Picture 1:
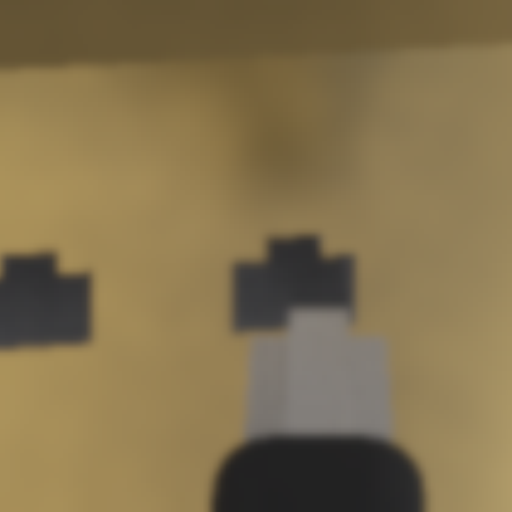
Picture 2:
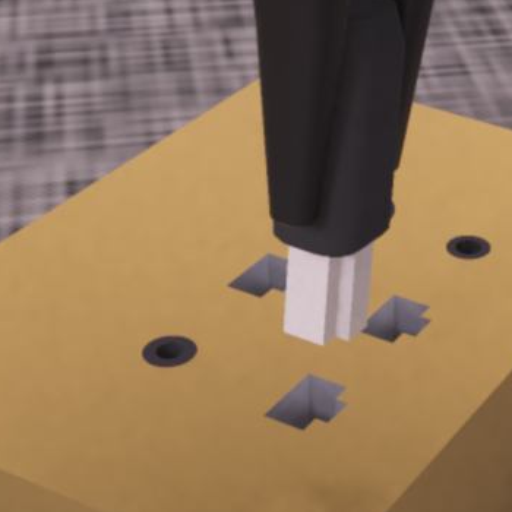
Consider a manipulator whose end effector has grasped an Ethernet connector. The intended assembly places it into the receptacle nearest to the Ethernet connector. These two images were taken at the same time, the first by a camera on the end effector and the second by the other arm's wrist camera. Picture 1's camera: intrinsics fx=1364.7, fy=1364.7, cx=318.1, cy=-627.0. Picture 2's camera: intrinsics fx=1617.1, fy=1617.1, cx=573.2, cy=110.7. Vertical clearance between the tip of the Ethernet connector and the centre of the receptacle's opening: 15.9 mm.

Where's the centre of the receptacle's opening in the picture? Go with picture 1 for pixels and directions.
(294, 293)

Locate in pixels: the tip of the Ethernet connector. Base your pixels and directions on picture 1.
(318, 372)

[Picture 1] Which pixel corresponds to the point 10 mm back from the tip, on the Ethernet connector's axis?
(318, 465)

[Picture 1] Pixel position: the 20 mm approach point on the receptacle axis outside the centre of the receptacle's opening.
(318, 457)

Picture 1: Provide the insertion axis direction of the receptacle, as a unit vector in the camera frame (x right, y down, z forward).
[-0.12, -0.01, 0.99]

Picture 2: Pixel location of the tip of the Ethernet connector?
(325, 323)

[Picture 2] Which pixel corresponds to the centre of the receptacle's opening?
(306, 401)

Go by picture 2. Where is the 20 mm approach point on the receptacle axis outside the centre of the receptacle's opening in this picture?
(303, 290)

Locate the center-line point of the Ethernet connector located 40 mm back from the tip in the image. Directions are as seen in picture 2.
(343, 67)

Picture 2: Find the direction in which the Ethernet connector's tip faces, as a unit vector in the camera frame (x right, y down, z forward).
[-0.12, 0.92, 0.36]

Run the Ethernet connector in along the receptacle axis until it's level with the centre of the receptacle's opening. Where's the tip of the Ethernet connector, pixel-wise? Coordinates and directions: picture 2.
(326, 411)

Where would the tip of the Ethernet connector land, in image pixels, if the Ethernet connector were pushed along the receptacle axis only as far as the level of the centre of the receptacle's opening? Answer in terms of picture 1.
(299, 252)

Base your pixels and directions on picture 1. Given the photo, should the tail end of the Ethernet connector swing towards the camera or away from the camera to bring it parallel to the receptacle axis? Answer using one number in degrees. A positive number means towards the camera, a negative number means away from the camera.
-2

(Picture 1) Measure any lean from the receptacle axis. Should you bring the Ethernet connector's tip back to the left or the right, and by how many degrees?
The left, 7°

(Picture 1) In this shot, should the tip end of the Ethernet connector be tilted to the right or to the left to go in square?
It should be tilted to the left.

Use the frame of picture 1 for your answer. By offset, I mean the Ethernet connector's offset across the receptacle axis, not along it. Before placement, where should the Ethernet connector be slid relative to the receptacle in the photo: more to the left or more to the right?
It should be slid more to the left.

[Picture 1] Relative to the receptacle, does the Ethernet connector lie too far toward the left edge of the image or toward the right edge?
It lies too far toward the right edge.

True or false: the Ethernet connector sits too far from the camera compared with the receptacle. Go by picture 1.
False

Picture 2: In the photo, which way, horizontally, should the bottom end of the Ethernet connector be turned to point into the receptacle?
Right

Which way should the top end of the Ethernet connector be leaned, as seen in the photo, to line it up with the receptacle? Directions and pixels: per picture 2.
Left

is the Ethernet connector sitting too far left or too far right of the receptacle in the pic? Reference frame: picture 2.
too far right

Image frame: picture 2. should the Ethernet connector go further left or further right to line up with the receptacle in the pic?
further left
